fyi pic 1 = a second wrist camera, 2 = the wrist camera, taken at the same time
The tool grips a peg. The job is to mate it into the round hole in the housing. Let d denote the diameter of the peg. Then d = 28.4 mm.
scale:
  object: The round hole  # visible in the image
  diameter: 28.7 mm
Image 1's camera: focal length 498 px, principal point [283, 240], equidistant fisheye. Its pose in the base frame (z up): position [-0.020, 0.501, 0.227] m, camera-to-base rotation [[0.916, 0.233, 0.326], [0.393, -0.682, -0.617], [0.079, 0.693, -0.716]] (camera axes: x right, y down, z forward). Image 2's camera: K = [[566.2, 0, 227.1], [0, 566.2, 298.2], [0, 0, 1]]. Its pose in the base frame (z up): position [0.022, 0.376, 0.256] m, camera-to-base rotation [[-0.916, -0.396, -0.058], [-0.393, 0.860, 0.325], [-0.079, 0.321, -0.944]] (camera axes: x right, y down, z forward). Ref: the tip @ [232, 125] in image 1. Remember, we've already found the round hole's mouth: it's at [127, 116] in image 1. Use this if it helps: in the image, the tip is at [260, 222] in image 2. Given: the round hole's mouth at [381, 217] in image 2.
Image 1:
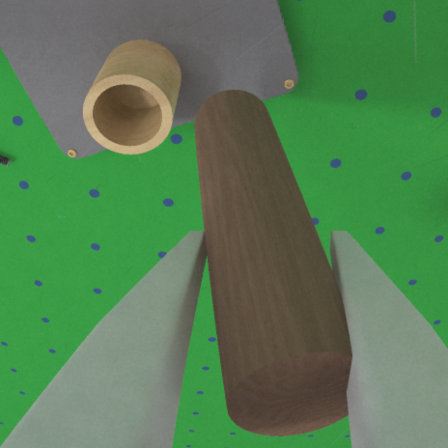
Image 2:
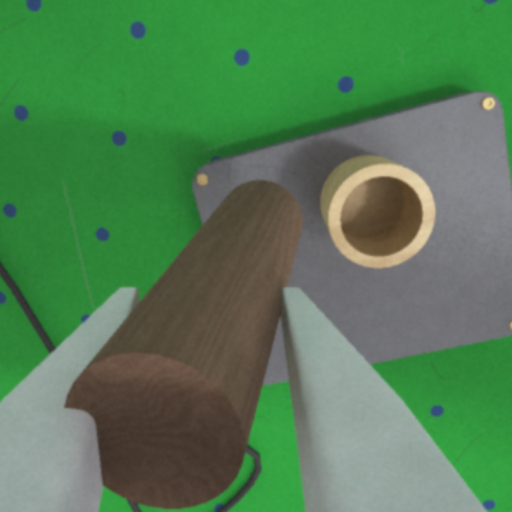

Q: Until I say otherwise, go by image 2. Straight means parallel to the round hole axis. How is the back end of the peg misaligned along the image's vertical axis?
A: Tilted down
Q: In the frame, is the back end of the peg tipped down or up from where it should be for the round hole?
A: down
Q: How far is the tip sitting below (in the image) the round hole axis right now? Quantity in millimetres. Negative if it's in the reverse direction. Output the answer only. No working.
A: 0
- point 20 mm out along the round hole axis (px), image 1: [117, 143]
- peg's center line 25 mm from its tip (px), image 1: [240, 157]
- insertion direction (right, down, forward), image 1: [-0.08, -0.69, 0.72]
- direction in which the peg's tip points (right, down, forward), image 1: [-0.19, -0.62, 0.76]
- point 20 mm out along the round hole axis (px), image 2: [392, 229]
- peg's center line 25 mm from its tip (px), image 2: [248, 245]
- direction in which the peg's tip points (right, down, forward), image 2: [0.19, -0.40, 0.90]
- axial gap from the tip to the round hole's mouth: 13 mm
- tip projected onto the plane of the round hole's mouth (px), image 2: [261, 215]
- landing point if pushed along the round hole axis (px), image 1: [232, 108]
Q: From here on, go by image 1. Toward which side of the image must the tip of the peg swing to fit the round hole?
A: Right
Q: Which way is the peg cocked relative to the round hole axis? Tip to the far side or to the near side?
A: far side
